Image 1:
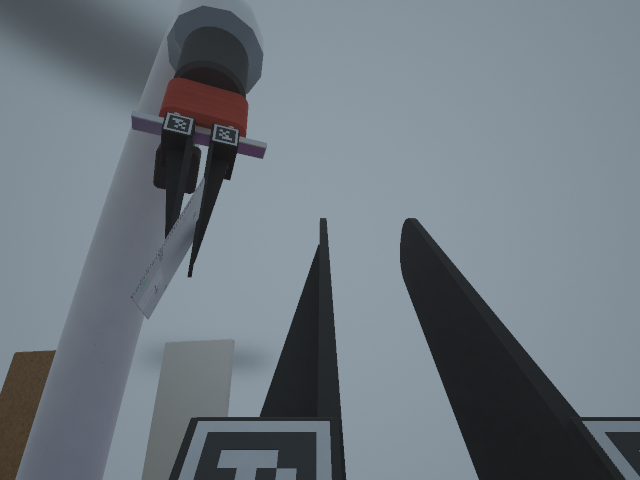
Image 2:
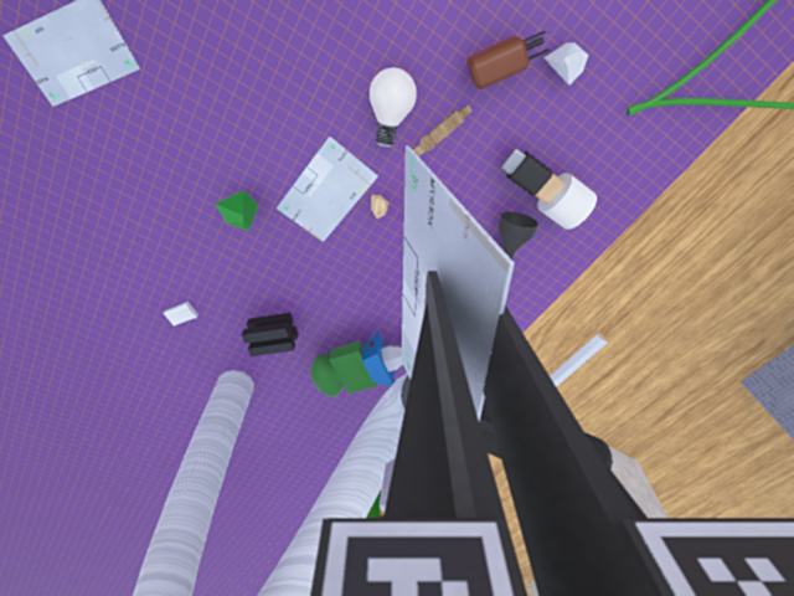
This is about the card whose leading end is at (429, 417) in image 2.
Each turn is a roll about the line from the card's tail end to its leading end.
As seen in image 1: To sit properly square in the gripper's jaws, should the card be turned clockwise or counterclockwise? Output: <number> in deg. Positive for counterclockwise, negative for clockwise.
19
